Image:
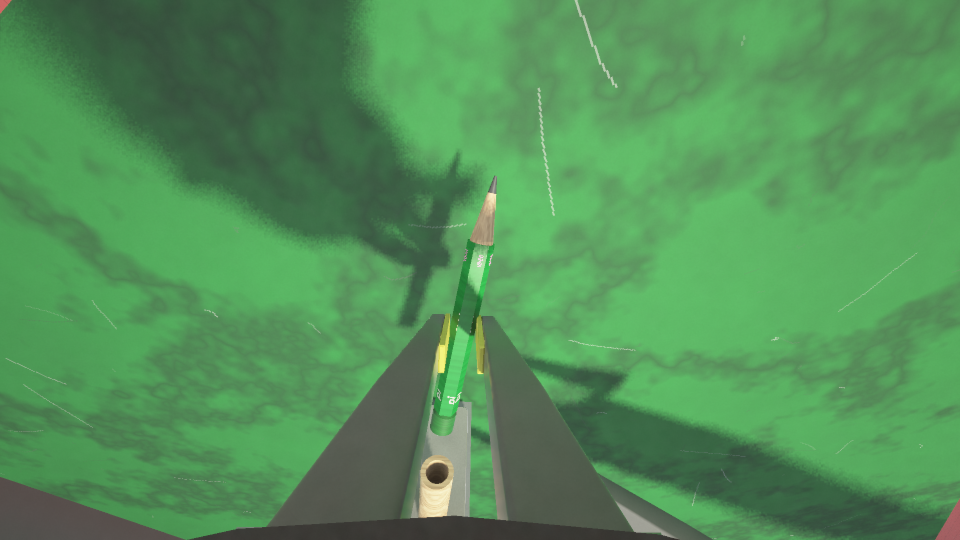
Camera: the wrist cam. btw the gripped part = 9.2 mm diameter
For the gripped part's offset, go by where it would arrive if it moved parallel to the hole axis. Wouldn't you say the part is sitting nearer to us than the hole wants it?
No

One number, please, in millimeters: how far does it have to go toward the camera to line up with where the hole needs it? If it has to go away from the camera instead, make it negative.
+2.7 mm

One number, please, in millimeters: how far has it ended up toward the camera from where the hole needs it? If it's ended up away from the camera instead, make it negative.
-2.7 mm

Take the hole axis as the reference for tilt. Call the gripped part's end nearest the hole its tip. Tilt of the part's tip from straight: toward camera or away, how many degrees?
Toward, 19°

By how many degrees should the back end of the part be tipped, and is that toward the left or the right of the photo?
5°, toward the left.
